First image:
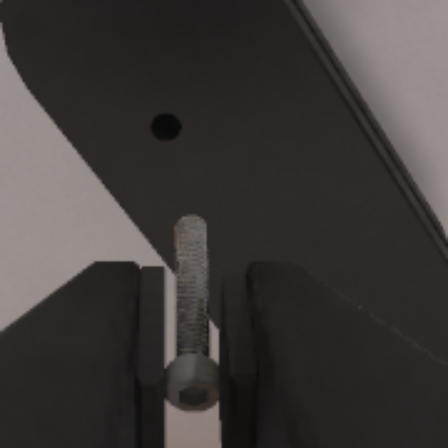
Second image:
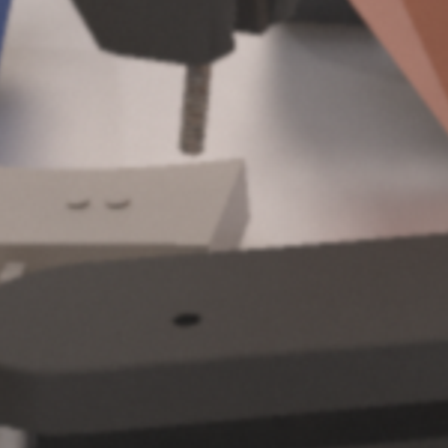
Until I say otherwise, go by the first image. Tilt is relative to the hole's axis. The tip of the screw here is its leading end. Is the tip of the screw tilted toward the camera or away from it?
toward
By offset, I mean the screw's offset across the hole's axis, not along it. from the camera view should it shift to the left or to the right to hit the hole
to the left
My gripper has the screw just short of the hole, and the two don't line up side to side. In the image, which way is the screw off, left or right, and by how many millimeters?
Right, 2.5 mm
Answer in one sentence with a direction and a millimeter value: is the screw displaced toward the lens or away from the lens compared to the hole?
It is displaced 1.1 mm away from the lens.
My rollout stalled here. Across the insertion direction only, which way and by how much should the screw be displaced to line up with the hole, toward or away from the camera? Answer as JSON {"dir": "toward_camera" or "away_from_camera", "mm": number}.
{"dir": "toward_camera", "mm": 1.1}
